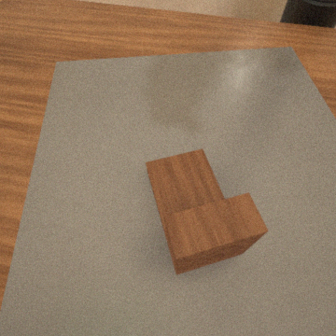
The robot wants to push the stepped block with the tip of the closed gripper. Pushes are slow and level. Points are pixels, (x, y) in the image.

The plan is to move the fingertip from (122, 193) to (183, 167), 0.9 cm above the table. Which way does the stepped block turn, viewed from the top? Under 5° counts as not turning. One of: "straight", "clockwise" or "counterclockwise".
clockwise
